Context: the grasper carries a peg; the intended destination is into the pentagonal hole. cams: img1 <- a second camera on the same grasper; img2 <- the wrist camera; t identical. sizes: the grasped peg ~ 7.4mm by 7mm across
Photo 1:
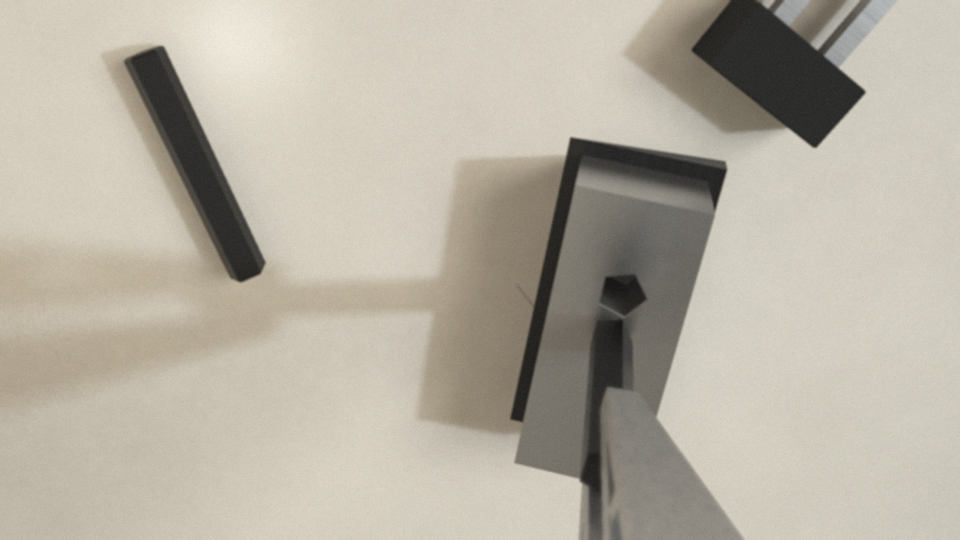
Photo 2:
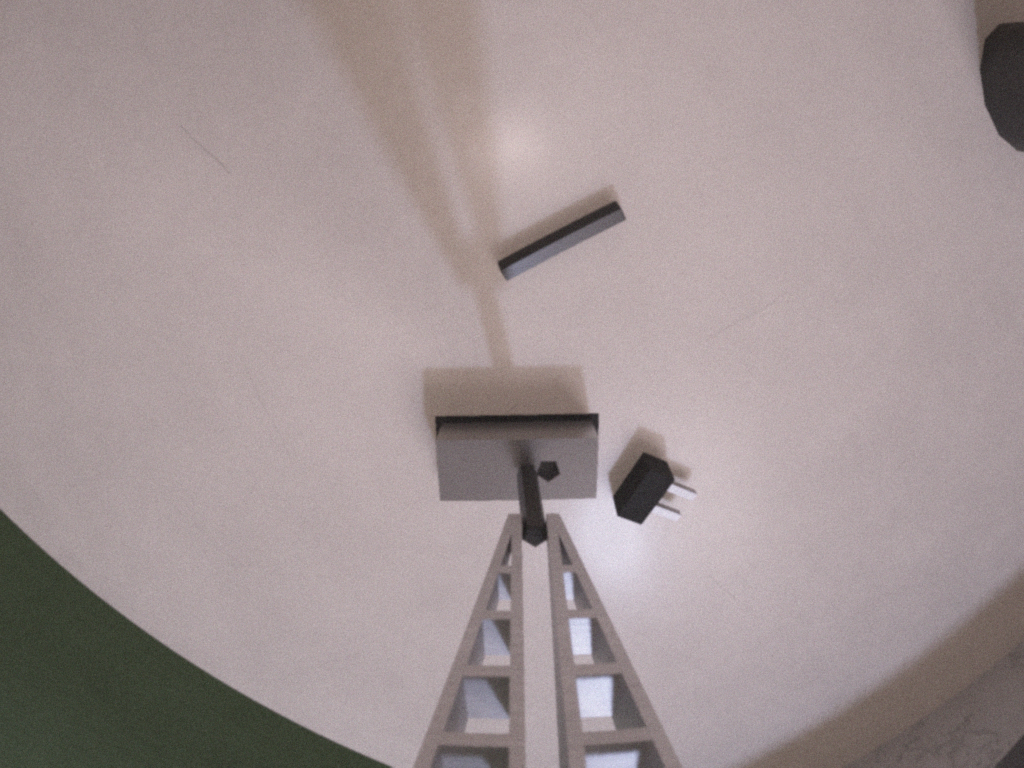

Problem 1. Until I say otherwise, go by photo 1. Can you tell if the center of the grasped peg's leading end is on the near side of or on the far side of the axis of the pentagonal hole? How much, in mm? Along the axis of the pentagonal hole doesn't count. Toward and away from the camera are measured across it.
far side, 7 mm
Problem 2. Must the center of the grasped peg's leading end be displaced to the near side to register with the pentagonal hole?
yes
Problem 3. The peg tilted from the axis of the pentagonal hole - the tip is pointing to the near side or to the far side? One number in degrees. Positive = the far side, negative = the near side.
+2
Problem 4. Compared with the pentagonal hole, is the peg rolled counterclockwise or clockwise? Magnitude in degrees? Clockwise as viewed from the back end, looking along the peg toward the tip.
clockwise, 1°
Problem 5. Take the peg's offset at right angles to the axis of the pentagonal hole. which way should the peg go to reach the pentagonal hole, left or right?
right
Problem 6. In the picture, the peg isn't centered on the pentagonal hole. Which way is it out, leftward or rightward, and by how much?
Leftward, 1 mm
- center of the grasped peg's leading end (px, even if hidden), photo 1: (611, 335)
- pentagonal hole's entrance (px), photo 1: (622, 294)
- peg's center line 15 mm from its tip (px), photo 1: (609, 373)
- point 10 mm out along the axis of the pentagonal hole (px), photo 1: (620, 318)
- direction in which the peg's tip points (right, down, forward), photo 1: [0.15, -0.34, 0.93]
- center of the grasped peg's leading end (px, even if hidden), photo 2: (527, 472)
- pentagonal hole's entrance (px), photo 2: (548, 470)
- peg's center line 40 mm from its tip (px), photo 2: (534, 528)
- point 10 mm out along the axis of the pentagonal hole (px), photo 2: (549, 482)
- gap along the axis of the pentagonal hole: 1 mm
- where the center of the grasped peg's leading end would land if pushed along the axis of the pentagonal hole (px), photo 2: (526, 470)
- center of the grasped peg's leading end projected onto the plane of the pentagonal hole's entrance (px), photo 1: (611, 332)
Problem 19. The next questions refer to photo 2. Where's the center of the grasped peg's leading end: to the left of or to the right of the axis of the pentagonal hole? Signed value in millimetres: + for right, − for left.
-8
